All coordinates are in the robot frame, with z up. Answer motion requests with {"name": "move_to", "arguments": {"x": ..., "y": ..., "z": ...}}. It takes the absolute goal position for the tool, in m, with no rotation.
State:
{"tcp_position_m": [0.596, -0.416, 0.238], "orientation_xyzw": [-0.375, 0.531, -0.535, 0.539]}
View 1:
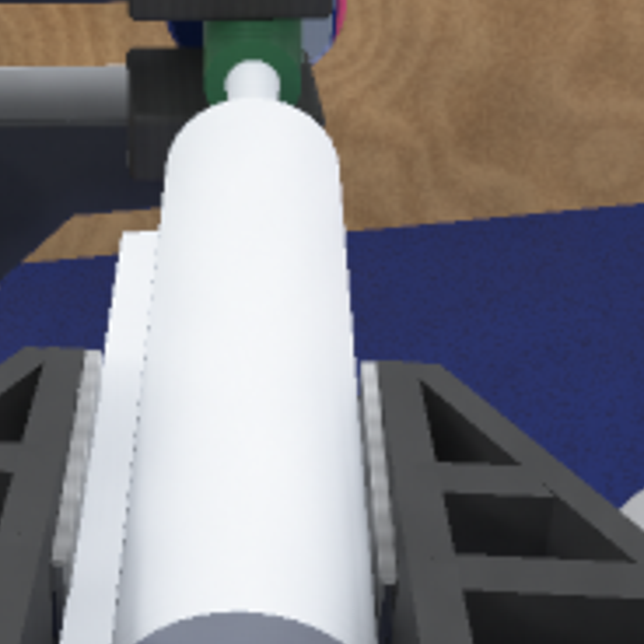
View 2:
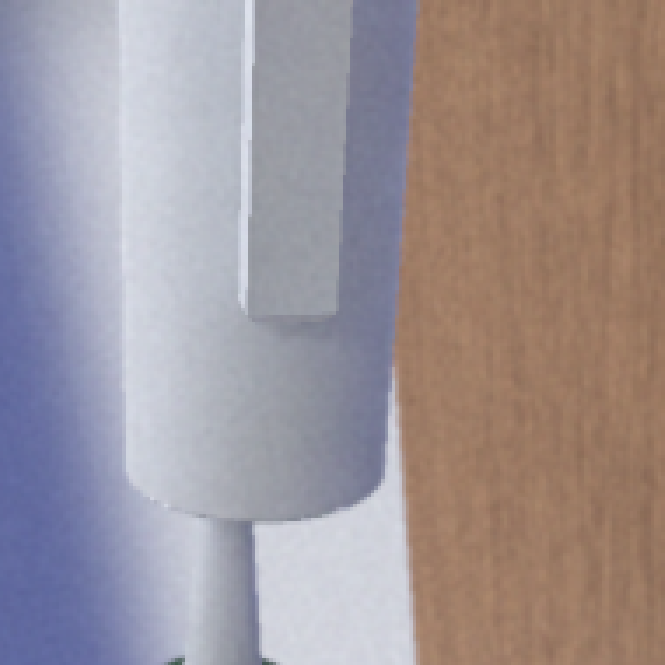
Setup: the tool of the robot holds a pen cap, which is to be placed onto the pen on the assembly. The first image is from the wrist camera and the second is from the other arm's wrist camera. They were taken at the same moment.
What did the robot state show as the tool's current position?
[0.596, -0.416, 0.238]
